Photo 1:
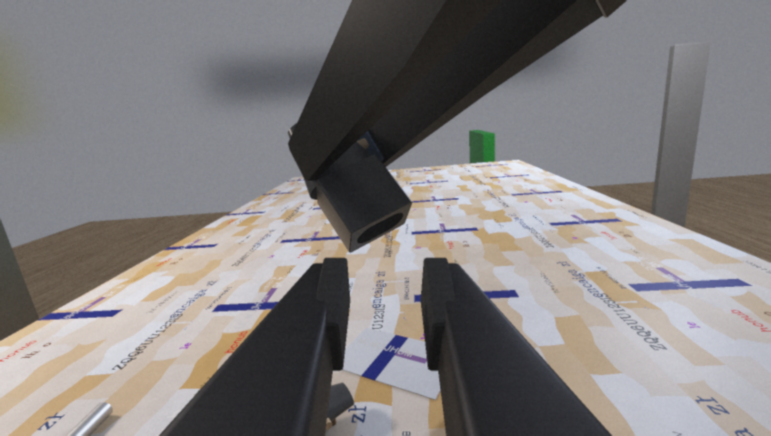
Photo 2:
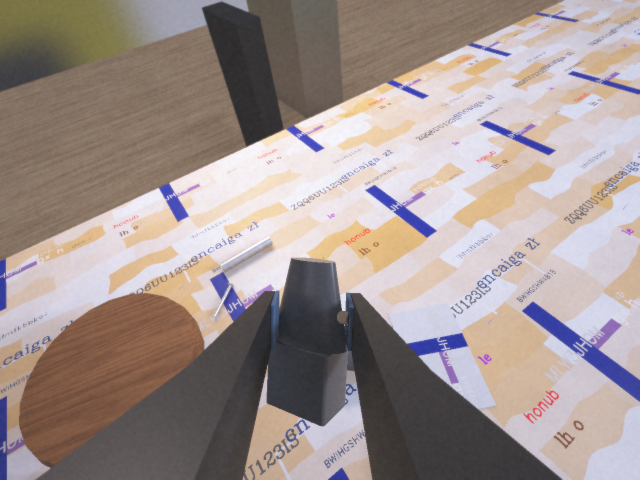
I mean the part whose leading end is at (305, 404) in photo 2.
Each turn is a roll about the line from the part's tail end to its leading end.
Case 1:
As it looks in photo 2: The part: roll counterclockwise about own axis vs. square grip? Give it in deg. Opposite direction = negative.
-32
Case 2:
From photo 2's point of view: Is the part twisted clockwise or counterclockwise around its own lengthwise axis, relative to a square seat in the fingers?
Clockwise
